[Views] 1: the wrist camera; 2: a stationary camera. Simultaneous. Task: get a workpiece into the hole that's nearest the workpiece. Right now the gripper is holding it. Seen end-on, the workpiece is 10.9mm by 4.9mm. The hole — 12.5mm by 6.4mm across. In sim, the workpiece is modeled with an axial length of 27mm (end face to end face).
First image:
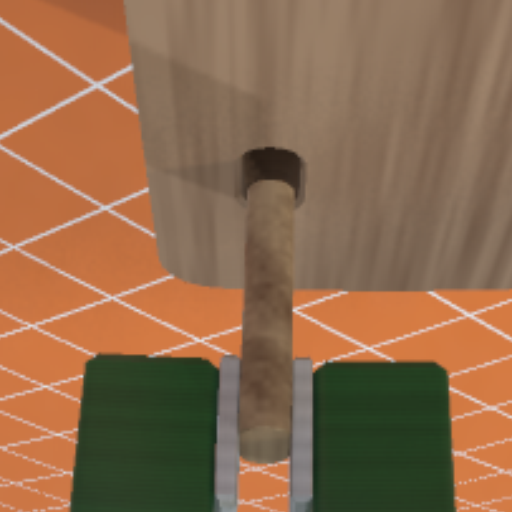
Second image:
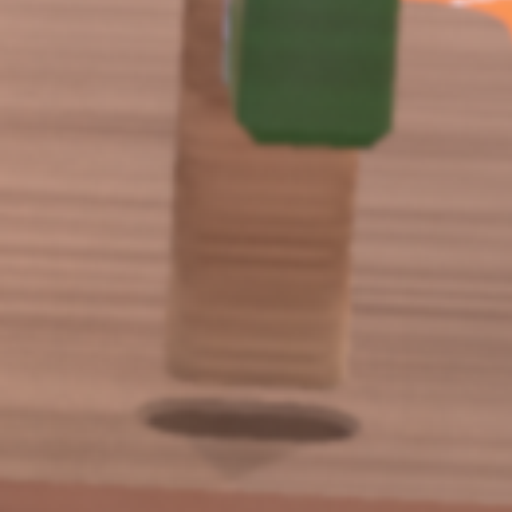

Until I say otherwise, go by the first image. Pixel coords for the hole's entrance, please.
(270, 182)
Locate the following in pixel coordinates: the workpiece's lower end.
(270, 205)
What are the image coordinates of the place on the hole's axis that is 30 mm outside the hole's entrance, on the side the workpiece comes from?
(263, 449)
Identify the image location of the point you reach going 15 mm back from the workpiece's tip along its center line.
(267, 334)
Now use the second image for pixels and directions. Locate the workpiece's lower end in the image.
(254, 375)
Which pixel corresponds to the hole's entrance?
(248, 419)
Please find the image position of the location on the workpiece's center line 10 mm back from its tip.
(263, 213)
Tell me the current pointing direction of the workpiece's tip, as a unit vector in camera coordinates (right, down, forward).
[-0.04, 0.99, 0.14]
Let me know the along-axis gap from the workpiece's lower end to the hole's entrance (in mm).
2.8
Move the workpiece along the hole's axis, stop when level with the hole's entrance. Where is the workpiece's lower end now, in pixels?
(251, 419)
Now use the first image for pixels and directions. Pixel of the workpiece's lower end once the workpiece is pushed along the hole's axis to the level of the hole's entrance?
(270, 183)
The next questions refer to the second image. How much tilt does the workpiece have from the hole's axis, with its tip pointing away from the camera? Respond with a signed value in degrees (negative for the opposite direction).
0
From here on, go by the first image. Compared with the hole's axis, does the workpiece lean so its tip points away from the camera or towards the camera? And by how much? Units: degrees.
0°
